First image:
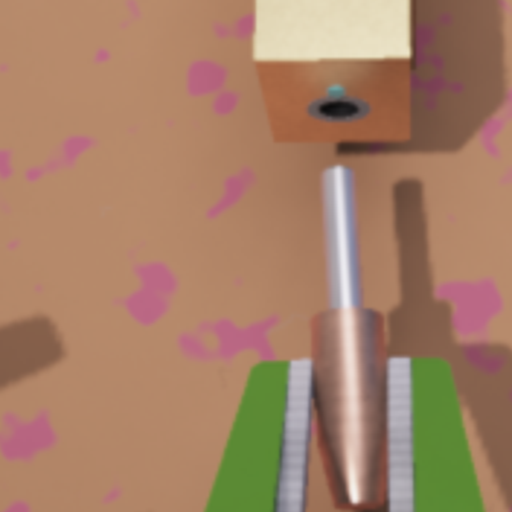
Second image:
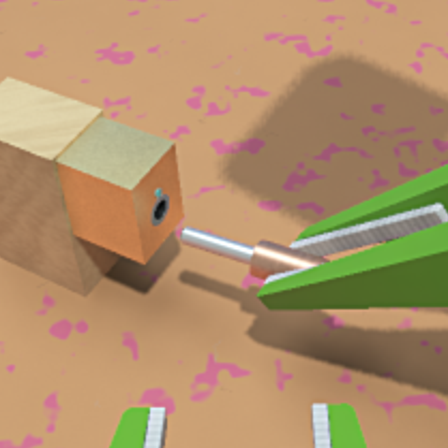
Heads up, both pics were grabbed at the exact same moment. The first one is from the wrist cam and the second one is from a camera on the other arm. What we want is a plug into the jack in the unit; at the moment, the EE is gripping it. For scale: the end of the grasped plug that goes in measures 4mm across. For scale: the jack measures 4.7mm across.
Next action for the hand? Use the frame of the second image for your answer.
Swing the plug's rear end 3° toward the bottom of the picture, pivoting on its tip. Shift the plug 3 mm toward the top of the picture and 3 mm nearer to the camera. Then slide it straight in.
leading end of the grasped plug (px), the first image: (337, 170)
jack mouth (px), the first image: (338, 109)
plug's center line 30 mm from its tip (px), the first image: (353, 423)
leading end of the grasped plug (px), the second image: (183, 234)
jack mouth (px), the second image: (160, 209)
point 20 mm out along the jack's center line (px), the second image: (240, 240)
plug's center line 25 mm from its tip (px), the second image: (288, 267)
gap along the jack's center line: 6 mm
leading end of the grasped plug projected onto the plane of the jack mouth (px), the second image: (161, 225)
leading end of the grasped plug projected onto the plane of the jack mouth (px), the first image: (337, 125)
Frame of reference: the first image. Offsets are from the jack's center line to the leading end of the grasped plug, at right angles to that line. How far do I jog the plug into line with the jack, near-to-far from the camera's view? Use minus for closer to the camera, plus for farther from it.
-5 mm
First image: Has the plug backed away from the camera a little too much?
Yes
